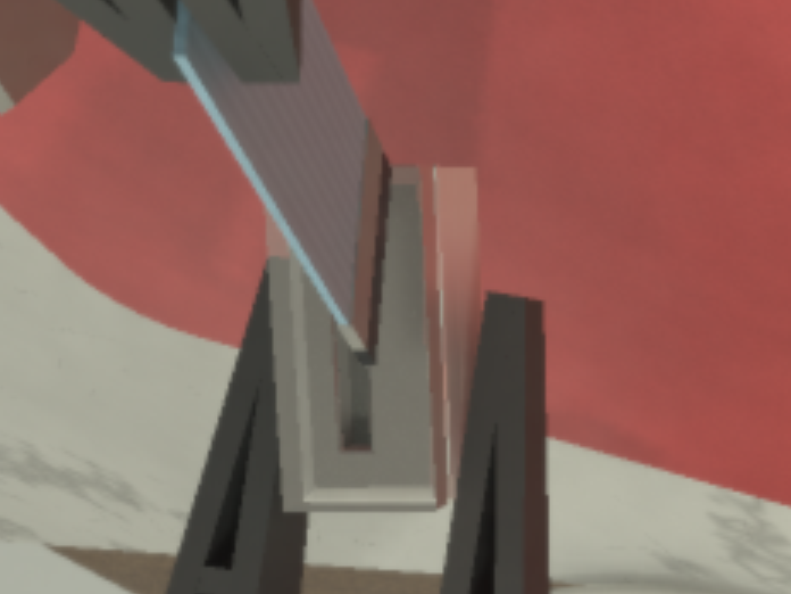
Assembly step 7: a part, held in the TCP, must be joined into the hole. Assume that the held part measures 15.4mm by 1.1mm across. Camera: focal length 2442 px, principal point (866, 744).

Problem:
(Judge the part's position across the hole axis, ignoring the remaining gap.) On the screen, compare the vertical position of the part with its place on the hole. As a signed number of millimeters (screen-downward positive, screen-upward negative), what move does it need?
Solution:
+5.9 mm
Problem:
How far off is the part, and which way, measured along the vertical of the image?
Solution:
5.9 mm toward the top
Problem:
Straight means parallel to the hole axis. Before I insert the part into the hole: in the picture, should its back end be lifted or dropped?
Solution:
Dropped
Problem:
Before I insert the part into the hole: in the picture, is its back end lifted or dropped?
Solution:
Lifted
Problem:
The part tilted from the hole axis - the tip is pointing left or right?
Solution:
Left
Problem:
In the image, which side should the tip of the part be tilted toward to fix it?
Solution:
Right
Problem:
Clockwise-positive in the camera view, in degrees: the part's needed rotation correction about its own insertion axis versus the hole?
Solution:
-3°
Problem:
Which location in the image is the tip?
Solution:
(376, 266)
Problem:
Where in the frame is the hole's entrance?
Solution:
(350, 341)
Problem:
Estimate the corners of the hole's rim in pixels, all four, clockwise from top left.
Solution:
(329, 232), (359, 232), (370, 448), (341, 448)
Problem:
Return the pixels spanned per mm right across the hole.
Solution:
12.7
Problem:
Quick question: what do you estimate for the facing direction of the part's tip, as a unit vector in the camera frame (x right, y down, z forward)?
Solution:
[-0.03, 0.13, 0.99]
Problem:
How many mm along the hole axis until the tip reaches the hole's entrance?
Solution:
Can't tell exactly from nearly end-on: roughly 0 to 13 mm. A look from the side would help.
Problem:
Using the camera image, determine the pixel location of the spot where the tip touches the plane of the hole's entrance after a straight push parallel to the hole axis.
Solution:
(391, 263)
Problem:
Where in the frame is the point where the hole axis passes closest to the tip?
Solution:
(334, 346)
